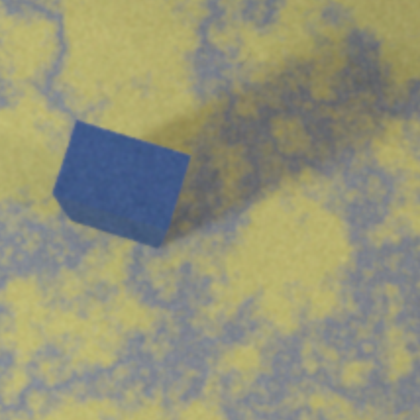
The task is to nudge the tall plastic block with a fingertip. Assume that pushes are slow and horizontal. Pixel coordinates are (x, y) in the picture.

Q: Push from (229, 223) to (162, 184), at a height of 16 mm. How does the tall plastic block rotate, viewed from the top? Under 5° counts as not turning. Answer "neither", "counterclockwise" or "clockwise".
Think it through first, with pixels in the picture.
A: In the picture, it goes mostly left.
The center of mass is at (122, 192). Projected to the push's height, it's at (123, 201).
The push's line passes above the center of mass.
Pushing left, above the center of mass, turns it counterclockwise.
Answer: counterclockwise
